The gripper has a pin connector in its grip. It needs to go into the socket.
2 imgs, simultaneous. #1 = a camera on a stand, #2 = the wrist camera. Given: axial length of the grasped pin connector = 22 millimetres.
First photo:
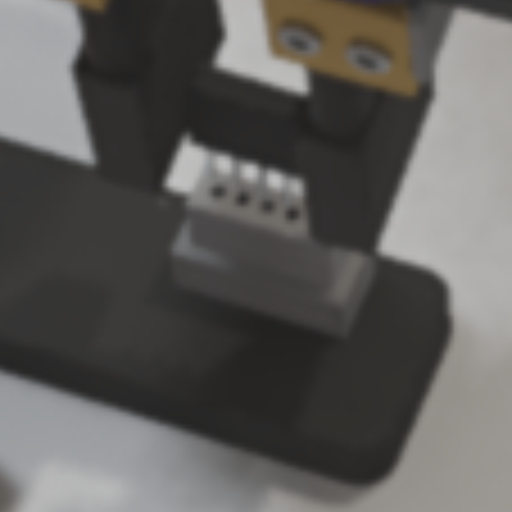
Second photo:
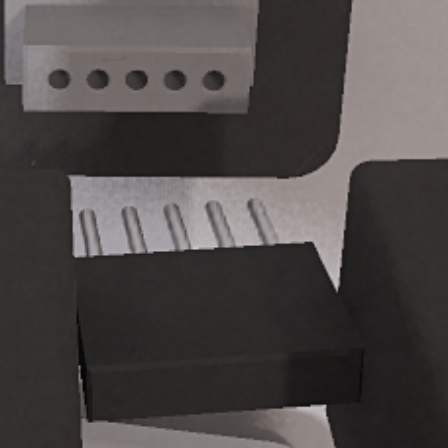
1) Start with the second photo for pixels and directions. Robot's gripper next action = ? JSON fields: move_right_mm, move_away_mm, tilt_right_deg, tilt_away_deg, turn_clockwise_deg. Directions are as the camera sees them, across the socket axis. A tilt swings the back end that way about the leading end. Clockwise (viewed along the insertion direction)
{"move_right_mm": -1.3, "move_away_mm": -5.9, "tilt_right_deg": -5, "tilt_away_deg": 0, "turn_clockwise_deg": 2}

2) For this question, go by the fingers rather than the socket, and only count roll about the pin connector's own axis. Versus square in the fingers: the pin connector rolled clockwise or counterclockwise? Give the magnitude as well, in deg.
0°

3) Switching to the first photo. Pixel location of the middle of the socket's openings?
(267, 205)

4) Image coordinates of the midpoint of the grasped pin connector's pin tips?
(261, 191)

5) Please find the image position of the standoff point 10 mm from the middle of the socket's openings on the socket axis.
(263, 162)

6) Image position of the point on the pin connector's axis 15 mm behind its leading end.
(264, 126)

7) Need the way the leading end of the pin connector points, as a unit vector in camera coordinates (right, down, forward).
[-0.06, 0.62, 0.78]

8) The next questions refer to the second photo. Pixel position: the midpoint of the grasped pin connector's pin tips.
(171, 210)

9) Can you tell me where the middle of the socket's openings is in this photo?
(136, 81)

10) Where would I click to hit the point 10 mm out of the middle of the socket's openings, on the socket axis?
(144, 135)

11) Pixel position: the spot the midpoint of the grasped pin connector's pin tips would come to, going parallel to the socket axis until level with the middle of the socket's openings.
(159, 136)

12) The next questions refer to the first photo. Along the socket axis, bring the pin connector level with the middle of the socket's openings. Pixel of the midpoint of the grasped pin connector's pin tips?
(266, 245)
